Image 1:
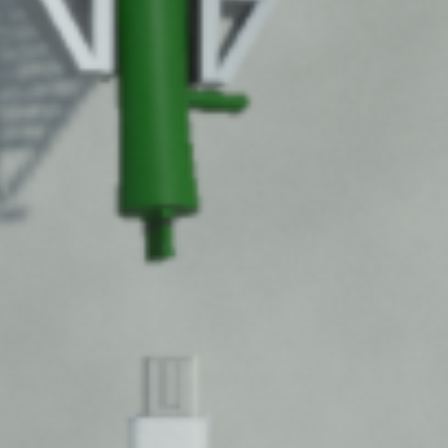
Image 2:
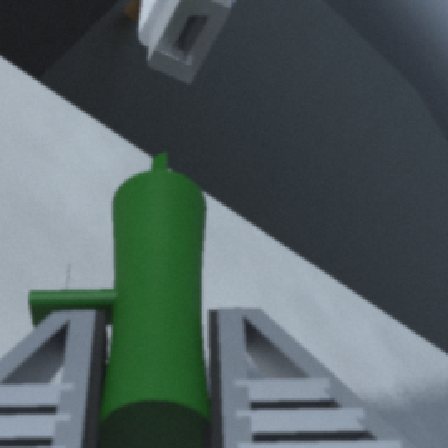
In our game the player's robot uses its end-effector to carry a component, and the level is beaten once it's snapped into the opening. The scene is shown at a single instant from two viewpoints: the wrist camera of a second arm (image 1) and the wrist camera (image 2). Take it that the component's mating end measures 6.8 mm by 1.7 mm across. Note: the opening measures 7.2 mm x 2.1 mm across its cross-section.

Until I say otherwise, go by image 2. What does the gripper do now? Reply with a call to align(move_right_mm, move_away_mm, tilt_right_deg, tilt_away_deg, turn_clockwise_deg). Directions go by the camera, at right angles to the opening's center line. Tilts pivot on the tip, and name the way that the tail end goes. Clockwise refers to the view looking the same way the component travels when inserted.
align(2.2, -10.7, -2, -3, 27)
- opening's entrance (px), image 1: (170, 357)
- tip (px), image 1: (161, 259)
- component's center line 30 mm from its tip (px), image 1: (149, 28)
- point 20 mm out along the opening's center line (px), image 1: (170, 188)
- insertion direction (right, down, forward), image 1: [0.00, 1.00, 0.00]
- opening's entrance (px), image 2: (188, 37)
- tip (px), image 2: (160, 174)
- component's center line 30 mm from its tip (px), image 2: (156, 375)
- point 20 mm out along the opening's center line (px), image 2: (183, 133)
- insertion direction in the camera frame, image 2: [0.02, -0.67, 0.74]
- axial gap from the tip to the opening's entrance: 12.7 mm
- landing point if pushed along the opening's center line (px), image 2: (164, 114)
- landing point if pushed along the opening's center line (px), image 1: (161, 358)

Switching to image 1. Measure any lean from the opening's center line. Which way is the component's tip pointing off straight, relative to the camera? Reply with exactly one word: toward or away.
toward
